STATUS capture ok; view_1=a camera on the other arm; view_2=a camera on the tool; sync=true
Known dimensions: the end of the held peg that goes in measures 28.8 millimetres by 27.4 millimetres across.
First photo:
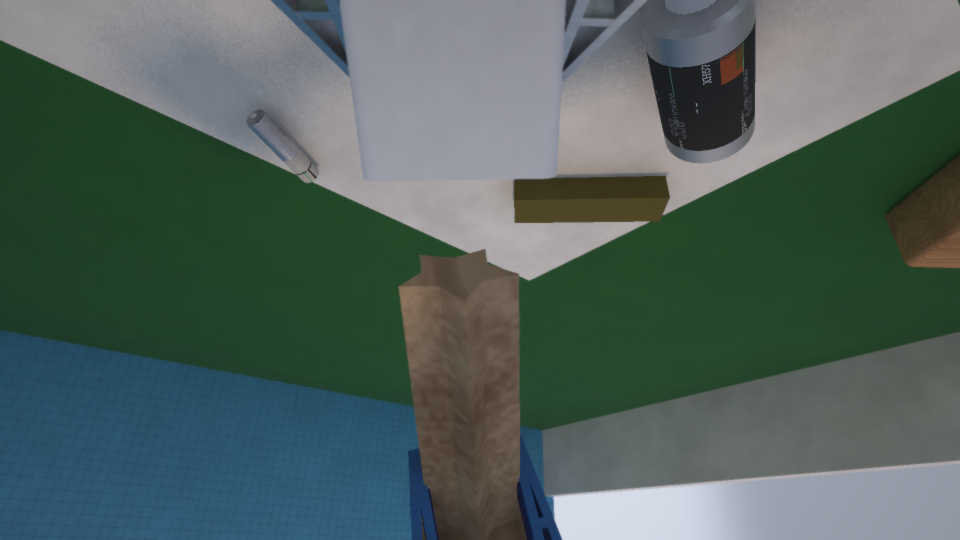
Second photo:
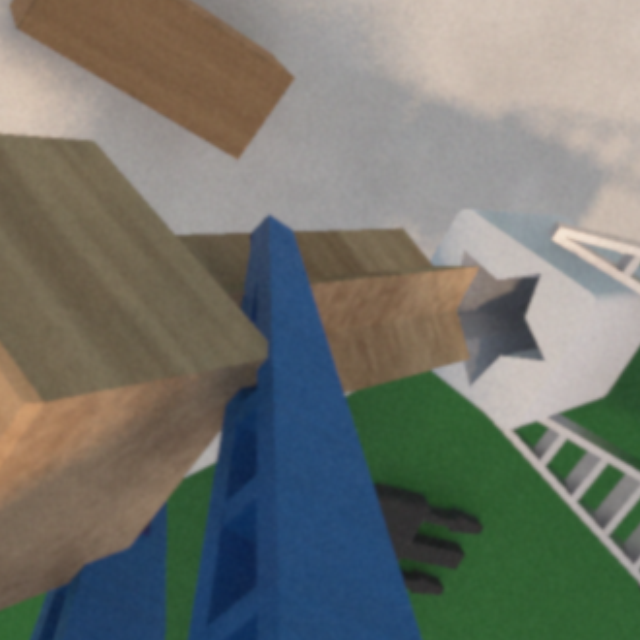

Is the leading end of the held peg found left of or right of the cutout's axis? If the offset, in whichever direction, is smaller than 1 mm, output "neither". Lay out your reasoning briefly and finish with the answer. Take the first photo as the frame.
Tip at (457, 271), cutout at (463, 154)
Gap along the axis ≈ 29.8 mm
Pushed straight in, it lands at (451, 150)
Its miss has a component of 11.9 px left
Scale that way ≈ 4.67 px/mm
Offset = 11.9 / 4.67 = 2.5 mm
Final answer: left

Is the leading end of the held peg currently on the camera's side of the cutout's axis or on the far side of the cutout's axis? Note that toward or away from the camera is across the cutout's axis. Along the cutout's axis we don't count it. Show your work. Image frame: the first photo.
The first photo: tip at (457, 271), cutout at (463, 154)
The second photo: tip at (417, 303), cutout at (487, 317)
Let g be the gap along the axis, d the offset away from the first photo's camera, and s the offset to the right in the first photo
s ≈ -2.5 mm
In the first photo it looks 28.0 mm out along the axis: 0.97 g - 0.24 d = 28.0
In the second photo it looks 13.0 mm out along the axis: 0.41 g + 0.63 d + 0.66 s = 13.0
Solving: g = 29.8 mm, d = 3.8 mm
Final answer: far side

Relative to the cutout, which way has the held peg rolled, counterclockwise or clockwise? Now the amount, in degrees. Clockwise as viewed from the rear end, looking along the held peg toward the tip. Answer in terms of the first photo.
clockwise, 10°

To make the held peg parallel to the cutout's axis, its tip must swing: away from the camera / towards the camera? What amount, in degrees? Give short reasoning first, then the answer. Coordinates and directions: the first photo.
Tip at (457, 271)
50 mm back along its center line: (467, 425)
If it were straight, that would be at (464, 422)
The difference has a component of 3.1 px towards the camera
At about 2.53 px/mm, that's 3.1 / 2.53 = 1.2 mm
Its rear end leans asin(1.2 / 50) = 1° that way, so its tip points away from the camera
Final answer: towards, 1°

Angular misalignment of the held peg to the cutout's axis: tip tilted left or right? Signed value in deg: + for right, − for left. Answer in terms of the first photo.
-1
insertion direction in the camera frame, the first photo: [-0.02, -0.89, -0.46]
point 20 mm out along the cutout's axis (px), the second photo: (446, 323)
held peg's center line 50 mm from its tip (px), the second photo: (273, 326)
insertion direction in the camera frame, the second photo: [0.56, 0.00, 0.83]
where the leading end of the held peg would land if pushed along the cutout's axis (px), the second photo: (481, 297)
